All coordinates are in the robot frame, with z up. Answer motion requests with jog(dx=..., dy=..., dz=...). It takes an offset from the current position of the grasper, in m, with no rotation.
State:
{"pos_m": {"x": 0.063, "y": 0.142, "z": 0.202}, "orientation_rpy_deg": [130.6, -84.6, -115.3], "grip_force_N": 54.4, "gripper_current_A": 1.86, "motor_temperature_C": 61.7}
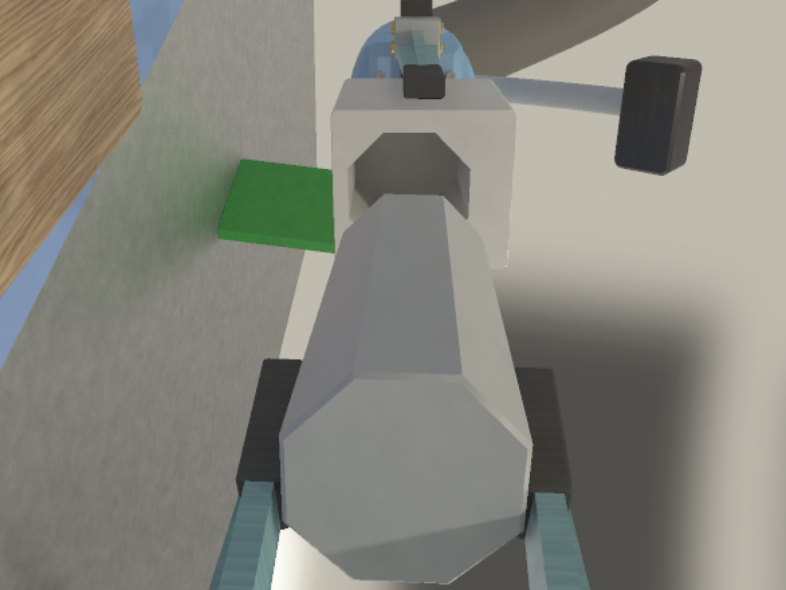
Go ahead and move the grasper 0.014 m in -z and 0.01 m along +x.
jog(dx=0.010, dy=0.000, dz=-0.014)
